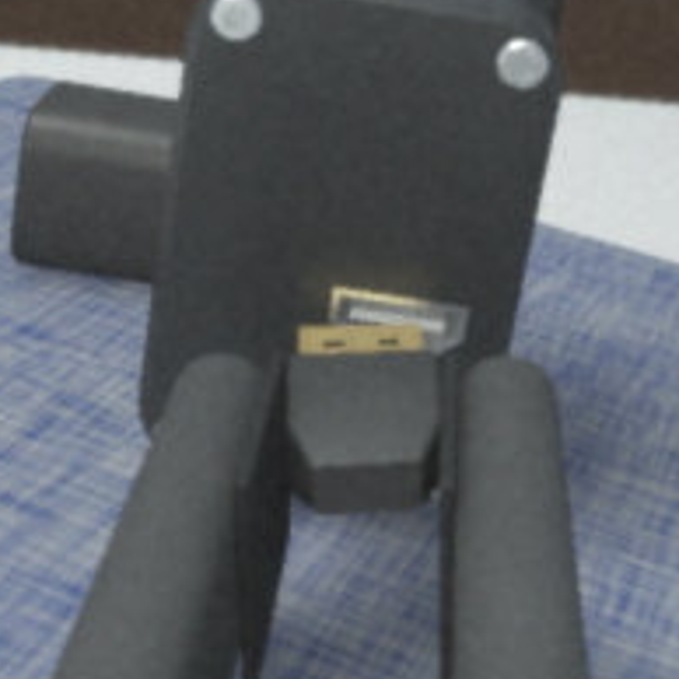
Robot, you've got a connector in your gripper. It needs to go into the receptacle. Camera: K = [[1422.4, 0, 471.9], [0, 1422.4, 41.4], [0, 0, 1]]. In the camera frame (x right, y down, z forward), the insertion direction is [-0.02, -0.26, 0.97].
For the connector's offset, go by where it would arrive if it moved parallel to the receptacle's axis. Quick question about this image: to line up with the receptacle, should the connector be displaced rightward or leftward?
It should be displaced rightward.
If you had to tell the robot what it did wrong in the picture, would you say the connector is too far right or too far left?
I'd say it's too far left.
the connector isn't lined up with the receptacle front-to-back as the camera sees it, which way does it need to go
forward, toward the camera
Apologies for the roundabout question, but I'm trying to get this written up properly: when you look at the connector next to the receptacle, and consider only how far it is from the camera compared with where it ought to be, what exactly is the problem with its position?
It's too far from the camera
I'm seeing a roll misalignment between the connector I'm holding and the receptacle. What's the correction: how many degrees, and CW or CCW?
10° CW
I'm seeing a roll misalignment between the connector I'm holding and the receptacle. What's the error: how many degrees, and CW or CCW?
10° CCW
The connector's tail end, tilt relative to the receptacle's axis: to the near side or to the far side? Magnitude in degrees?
2° to the far side
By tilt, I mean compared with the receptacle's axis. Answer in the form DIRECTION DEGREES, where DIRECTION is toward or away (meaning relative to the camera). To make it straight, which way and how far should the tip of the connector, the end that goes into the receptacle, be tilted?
away 2
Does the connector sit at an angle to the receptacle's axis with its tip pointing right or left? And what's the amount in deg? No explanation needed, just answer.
5° left
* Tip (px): (360, 341)
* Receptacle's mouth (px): (396, 323)
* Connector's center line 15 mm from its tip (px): (364, 412)
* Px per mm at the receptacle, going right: 8.4
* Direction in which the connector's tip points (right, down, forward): [-0.10, -0.31, 0.95]
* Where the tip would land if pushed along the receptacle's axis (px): (361, 330)
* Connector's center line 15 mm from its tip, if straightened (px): (353, 406)
